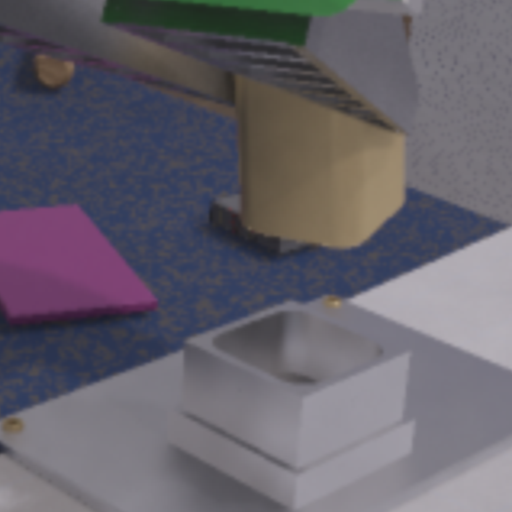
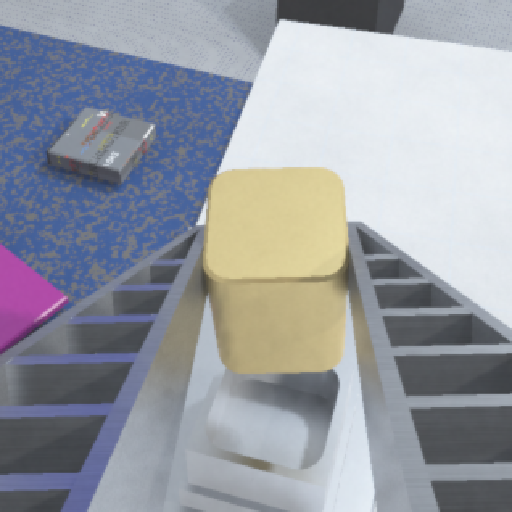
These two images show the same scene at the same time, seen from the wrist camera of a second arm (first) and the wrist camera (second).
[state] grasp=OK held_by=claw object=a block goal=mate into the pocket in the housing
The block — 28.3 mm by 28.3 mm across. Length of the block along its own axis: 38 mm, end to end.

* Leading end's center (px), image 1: (322, 213)
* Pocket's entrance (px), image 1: (297, 345)
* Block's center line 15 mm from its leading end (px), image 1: (321, 147)
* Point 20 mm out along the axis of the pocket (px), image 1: (304, 259)
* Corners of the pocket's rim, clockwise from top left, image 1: (200, 341), (292, 306), (394, 350), (302, 390)
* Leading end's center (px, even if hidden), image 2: (281, 317)
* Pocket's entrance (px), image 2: (274, 403)
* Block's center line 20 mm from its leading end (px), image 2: (278, 269)
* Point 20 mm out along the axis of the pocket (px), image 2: (276, 357)
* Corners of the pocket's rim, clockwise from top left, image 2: (236, 341), (344, 368), (318, 475), (198, 442)
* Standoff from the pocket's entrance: 29.1 mm
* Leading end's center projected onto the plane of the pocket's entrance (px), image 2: (278, 387)
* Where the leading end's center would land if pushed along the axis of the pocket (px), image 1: (311, 339)
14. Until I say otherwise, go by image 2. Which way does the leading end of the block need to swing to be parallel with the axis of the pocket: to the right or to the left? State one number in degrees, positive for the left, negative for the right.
3
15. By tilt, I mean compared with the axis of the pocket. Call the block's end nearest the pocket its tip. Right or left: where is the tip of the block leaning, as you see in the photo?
right
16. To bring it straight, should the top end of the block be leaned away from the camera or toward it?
Lean it 7 degrees away from the camera.
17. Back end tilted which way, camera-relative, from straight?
Toward the camera.
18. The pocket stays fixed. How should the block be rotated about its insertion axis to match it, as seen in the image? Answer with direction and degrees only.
clockwise 15 degrees
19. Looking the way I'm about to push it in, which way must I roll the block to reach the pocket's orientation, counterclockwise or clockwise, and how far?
Clockwise, 15°.
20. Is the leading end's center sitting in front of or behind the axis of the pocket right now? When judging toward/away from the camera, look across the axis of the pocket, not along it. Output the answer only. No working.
Behind
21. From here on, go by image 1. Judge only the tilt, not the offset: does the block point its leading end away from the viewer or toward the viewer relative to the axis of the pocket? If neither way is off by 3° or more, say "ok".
Away
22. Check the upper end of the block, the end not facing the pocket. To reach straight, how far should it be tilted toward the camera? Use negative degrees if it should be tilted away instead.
-5°
